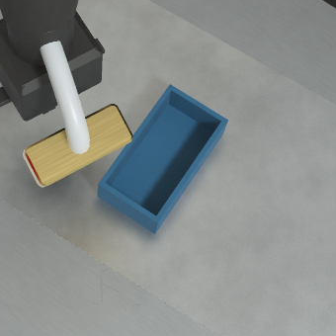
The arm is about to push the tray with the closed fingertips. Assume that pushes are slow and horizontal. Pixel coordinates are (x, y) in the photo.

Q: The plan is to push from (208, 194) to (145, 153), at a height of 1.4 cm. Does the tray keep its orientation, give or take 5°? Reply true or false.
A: false
